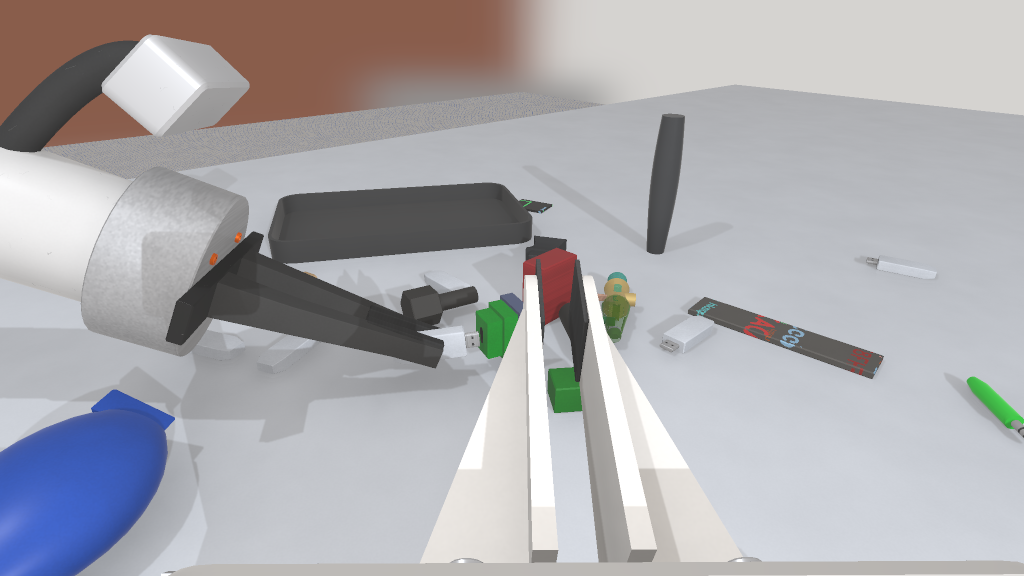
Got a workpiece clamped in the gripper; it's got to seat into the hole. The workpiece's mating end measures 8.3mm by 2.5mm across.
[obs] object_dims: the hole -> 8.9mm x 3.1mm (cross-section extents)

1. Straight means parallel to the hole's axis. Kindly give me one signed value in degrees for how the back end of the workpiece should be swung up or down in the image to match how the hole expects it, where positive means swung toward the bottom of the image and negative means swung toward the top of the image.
+6°

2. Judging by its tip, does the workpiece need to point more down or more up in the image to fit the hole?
up

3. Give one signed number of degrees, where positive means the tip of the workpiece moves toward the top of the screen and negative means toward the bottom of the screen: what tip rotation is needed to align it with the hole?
6

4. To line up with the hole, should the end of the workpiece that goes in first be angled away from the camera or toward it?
away

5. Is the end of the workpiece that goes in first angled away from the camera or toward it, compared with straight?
toward

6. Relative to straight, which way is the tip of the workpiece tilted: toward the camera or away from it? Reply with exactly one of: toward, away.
toward

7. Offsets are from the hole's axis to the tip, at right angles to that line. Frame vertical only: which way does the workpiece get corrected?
Toward the top
